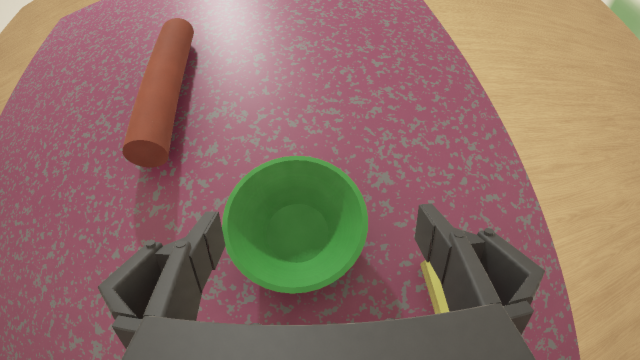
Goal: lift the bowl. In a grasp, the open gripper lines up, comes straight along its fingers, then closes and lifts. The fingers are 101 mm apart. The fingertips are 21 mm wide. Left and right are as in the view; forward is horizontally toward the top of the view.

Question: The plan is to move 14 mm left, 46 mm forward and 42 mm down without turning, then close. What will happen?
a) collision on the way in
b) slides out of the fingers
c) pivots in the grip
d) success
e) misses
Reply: d

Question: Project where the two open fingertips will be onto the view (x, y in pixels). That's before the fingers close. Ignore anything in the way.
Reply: (228, 187) and (371, 182)

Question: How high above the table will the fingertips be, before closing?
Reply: 19 mm
